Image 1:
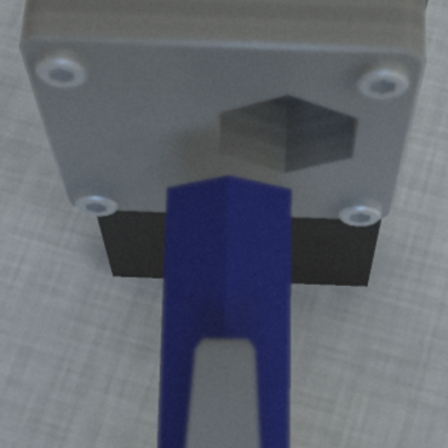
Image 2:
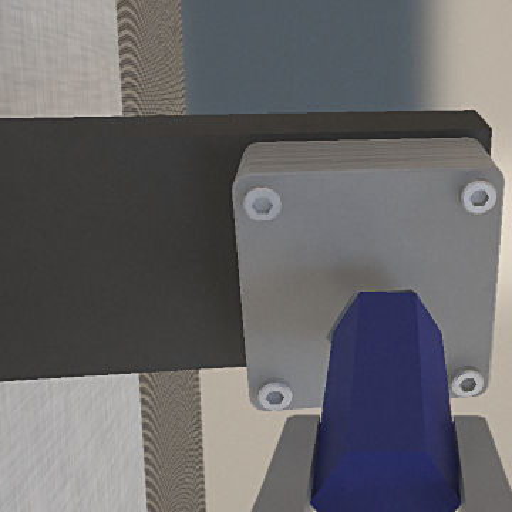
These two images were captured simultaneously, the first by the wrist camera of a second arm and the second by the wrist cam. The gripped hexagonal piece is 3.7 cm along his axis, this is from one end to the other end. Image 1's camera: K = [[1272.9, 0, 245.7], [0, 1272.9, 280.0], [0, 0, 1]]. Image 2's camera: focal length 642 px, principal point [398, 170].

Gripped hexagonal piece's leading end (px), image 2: [387, 332]
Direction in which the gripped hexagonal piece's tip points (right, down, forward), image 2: [-0.01, -0.37, 0.93]
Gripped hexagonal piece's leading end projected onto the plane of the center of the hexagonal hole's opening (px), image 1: [233, 134]
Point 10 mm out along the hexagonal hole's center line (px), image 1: [284, 197]
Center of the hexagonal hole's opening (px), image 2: [383, 334]
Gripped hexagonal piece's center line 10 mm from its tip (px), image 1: [228, 267]
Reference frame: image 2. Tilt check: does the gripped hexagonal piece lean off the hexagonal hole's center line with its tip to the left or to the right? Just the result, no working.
Right
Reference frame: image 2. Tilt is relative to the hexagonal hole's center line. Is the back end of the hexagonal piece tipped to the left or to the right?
left
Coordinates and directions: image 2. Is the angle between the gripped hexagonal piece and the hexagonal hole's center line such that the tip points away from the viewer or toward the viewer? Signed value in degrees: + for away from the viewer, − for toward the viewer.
-1
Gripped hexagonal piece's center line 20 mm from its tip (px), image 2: [386, 410]
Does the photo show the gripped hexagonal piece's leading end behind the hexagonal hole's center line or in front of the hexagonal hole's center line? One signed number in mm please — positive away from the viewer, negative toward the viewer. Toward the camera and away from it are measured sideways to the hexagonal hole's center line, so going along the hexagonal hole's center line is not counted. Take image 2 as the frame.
-7.6
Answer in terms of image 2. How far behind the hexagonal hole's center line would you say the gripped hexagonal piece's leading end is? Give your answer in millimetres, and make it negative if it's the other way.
-7.6
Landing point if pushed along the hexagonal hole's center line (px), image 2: [382, 301]
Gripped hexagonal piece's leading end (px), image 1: [229, 200]
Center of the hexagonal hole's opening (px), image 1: [286, 136]
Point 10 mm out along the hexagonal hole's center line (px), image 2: [387, 364]
